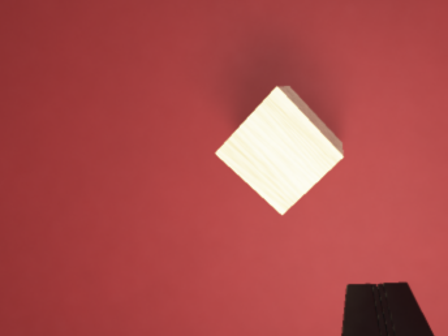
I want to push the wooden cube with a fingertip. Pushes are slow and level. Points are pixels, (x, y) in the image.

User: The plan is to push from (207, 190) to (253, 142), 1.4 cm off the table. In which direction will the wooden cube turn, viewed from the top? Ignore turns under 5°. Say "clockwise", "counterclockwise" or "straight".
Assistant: clockwise
